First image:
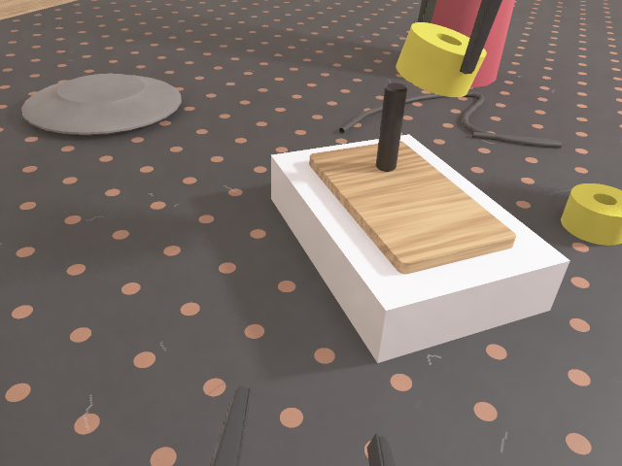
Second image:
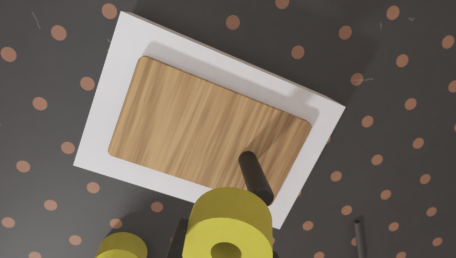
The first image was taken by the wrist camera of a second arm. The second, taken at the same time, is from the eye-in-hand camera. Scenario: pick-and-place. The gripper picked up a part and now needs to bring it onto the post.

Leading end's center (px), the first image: [431, 78]
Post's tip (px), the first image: [396, 86]
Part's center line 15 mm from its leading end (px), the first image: [445, 47]
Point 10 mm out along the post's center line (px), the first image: [399, 64]
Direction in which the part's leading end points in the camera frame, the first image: [-0.27, 0.75, 0.61]
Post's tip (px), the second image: [262, 198]
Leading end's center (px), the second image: [231, 219]
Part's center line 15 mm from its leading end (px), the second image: [227, 246]
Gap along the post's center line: 6.2 mm
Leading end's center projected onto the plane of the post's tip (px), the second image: [229, 211]
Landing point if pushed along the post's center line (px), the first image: [429, 92]
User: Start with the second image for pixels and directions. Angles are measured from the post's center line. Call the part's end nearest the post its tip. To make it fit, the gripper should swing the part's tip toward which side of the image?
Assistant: Left
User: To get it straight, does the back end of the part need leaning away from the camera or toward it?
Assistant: Toward the camera
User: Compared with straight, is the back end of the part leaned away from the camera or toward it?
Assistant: Away from the camera
